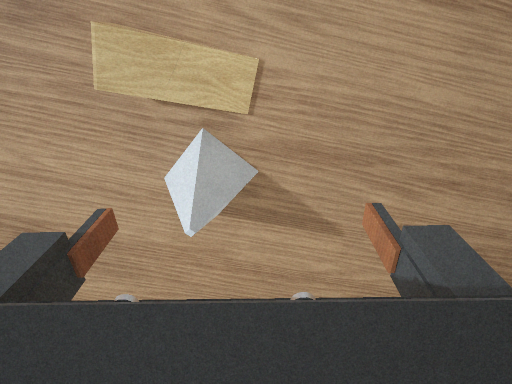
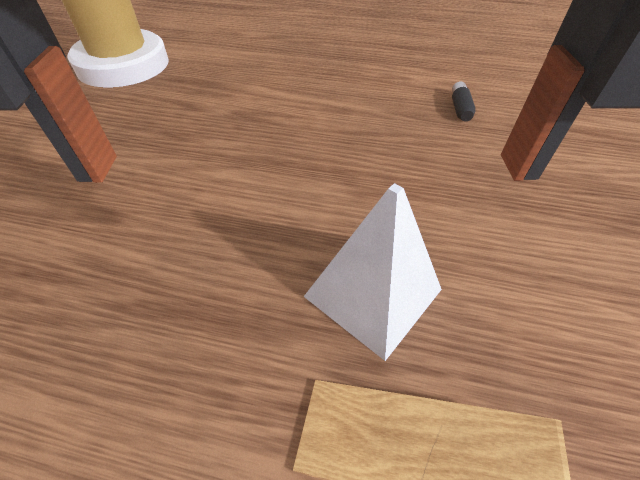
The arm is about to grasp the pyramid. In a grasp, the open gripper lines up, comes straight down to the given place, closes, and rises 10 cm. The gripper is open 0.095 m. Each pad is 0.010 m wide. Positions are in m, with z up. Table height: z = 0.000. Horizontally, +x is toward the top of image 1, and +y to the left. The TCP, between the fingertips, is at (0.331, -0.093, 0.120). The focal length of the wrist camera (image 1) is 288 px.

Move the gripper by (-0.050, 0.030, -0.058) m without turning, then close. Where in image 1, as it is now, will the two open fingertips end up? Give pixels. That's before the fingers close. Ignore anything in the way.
(127, 232) and (273, 229)

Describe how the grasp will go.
It slips out as the fingers close.
